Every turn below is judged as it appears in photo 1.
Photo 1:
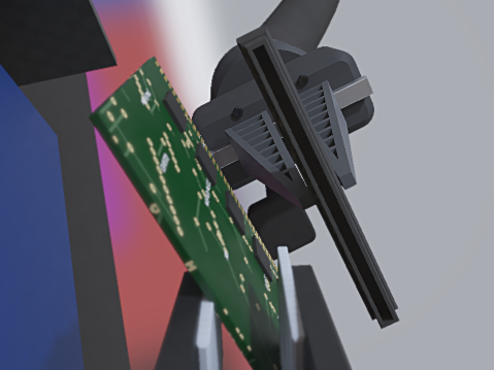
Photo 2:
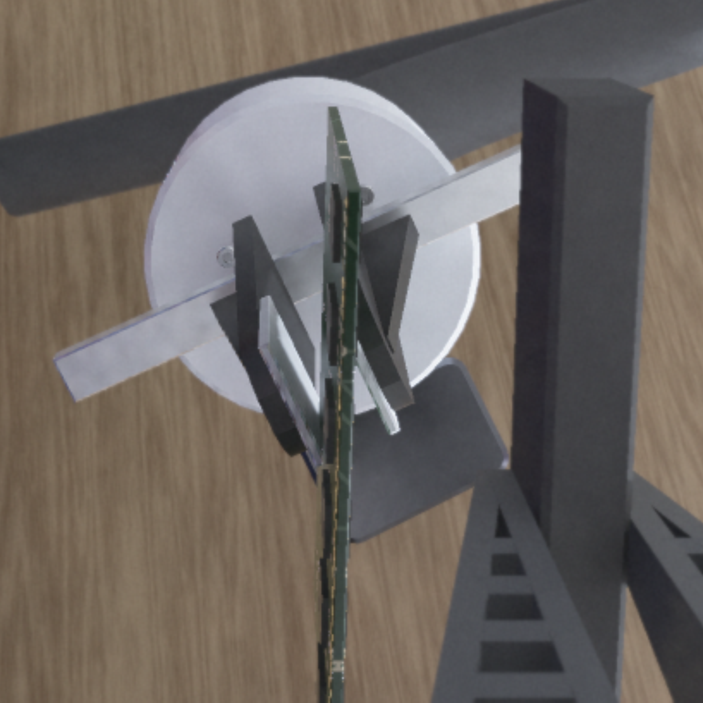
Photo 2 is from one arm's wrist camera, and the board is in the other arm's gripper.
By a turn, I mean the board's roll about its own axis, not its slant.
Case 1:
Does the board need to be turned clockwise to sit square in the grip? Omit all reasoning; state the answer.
yes
